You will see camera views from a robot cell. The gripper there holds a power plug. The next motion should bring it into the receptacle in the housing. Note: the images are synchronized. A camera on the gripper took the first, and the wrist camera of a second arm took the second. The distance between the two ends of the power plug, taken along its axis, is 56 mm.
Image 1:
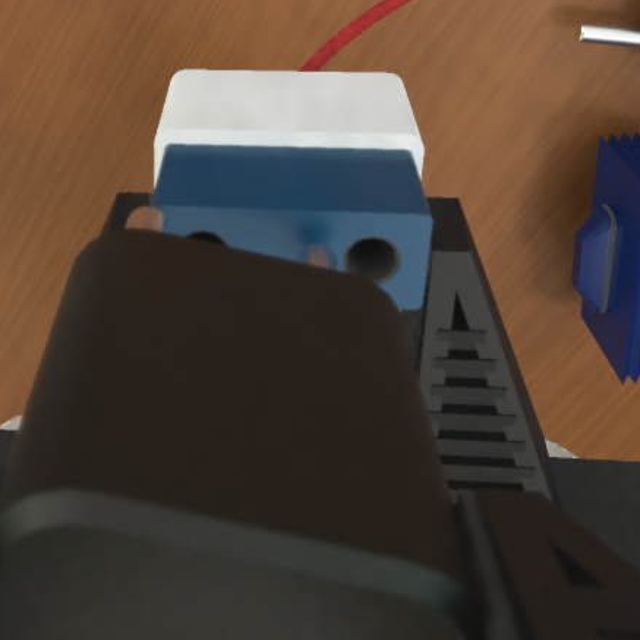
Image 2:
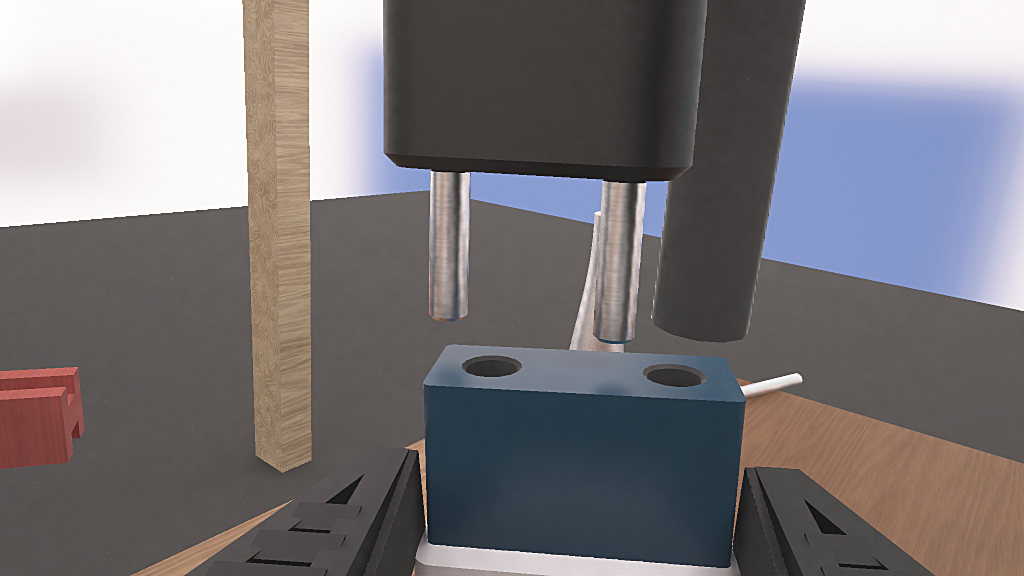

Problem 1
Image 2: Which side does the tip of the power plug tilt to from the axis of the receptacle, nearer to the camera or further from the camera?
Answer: nearer
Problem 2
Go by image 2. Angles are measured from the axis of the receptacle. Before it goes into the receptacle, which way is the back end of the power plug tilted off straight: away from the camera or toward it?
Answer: The back end is tilted 2° away from the camera.
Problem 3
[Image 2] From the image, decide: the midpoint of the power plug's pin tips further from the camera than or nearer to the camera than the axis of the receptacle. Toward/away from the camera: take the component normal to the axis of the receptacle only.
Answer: further
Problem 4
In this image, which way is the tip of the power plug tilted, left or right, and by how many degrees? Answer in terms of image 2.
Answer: Left, 2 degrees
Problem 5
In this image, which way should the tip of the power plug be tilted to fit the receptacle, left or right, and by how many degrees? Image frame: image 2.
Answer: Right, 2 degrees
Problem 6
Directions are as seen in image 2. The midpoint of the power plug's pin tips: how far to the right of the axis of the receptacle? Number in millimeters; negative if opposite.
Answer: -5.9
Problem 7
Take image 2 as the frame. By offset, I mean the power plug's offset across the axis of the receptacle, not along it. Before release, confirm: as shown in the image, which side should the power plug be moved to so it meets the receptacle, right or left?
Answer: Right
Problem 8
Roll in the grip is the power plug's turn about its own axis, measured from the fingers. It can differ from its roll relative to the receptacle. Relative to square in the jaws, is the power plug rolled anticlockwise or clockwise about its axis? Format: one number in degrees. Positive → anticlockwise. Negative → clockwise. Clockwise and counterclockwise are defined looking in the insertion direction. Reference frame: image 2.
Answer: -12
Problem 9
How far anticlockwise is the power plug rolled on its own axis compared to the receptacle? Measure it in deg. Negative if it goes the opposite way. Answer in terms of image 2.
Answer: -12
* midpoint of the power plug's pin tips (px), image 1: (231, 240)
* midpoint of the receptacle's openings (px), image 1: (286, 258)
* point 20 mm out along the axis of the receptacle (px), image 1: (288, 359)
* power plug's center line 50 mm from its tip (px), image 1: (224, 576)
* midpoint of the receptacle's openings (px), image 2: (581, 370)
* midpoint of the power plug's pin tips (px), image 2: (527, 328)
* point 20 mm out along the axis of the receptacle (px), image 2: (587, 177)
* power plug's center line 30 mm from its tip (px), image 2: (539, 39)
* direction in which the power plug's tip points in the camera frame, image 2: [-0.04, 0.97, 0.22]
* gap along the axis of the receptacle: 3.2 mm
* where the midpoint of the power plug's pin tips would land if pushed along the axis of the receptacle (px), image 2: (527, 355)
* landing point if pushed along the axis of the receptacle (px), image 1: (232, 227)
